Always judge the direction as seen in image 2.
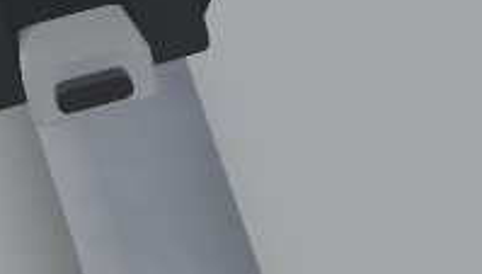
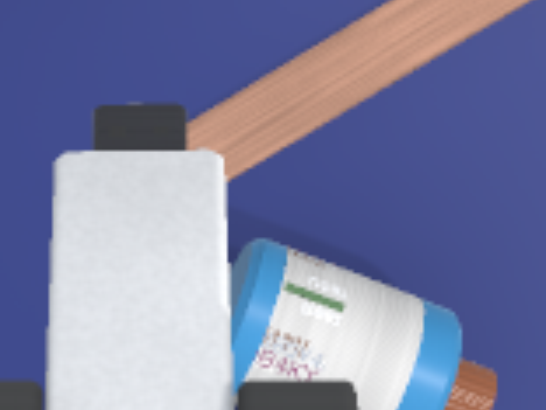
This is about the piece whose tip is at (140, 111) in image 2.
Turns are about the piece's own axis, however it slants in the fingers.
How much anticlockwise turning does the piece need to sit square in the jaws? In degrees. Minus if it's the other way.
-1
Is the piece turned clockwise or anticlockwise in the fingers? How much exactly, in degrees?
1° anticlockwise
